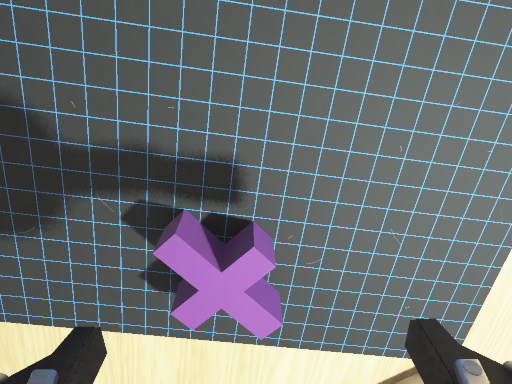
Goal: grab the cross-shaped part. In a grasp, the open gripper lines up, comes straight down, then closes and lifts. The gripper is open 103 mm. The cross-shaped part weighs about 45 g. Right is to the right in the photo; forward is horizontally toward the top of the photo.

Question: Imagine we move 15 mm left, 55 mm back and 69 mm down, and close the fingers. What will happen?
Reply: It slips out as the fingers close.
